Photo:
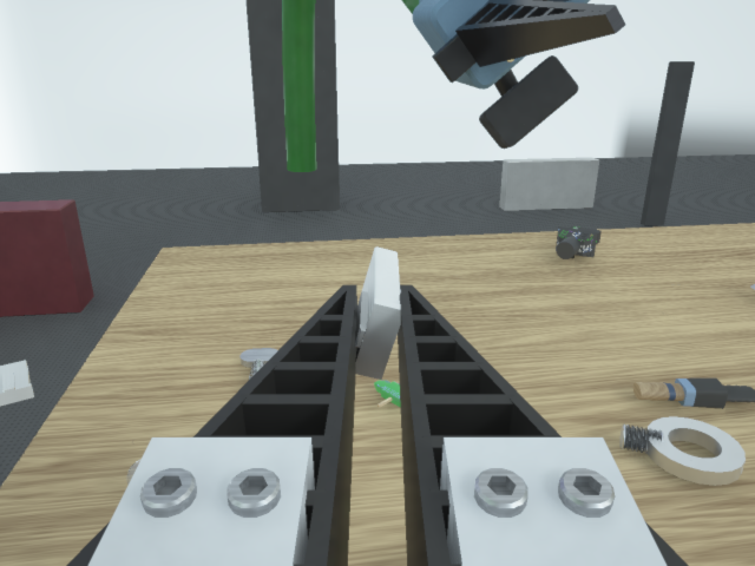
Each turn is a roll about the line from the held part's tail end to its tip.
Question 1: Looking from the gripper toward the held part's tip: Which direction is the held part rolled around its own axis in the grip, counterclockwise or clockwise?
clockwise
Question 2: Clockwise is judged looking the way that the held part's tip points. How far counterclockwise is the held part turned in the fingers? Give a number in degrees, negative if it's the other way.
-15.4
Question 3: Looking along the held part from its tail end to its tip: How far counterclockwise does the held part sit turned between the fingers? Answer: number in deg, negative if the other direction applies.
-15.4
